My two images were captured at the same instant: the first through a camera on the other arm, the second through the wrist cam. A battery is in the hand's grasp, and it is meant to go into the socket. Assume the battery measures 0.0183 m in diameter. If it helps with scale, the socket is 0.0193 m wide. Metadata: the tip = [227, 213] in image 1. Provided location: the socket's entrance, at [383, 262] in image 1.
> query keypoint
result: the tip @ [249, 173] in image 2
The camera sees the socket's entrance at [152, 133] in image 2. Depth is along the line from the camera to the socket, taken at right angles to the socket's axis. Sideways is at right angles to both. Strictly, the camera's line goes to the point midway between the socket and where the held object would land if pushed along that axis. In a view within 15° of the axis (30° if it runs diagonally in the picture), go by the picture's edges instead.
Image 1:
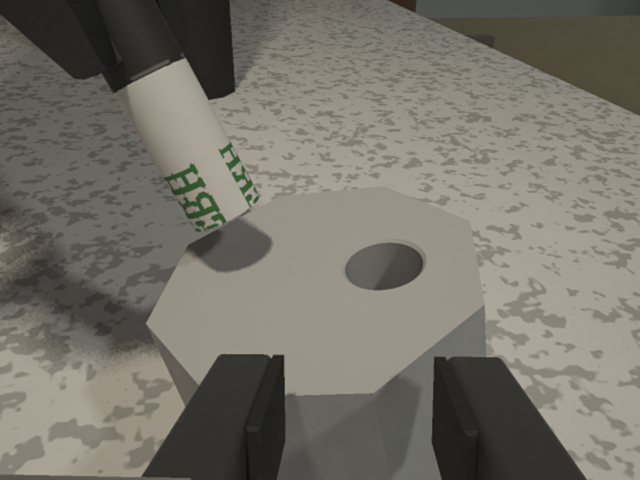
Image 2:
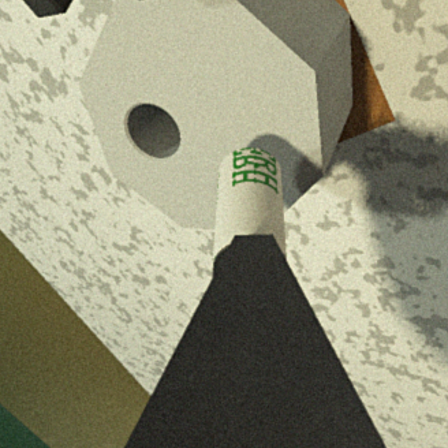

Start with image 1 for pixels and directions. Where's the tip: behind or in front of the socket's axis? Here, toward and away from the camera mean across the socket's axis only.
Behind
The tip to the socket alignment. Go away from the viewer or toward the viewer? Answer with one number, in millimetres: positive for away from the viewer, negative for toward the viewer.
-16
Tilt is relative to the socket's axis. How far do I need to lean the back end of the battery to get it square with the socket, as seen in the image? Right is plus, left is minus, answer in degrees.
14°
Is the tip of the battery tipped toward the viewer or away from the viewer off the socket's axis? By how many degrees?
Toward, 14°
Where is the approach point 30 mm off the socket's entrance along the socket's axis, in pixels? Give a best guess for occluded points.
[366, 151]
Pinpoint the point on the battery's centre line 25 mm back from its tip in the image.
[176, 123]
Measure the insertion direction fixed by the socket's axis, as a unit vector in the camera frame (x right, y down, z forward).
[0.17, 0.82, 0.54]
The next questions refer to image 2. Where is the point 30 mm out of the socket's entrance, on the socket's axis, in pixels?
[107, 179]
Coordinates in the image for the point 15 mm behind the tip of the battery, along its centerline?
[249, 206]
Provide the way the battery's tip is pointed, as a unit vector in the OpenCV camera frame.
[0.00, -0.75, 0.66]
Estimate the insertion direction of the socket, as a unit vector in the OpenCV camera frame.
[0.31, -0.65, 0.70]
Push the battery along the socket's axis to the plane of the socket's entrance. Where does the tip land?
[263, 150]
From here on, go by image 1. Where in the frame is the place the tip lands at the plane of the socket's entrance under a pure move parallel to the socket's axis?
[242, 258]
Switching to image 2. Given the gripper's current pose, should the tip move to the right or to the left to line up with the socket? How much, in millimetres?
Left, 31 mm
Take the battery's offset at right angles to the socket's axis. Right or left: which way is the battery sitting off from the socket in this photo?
right
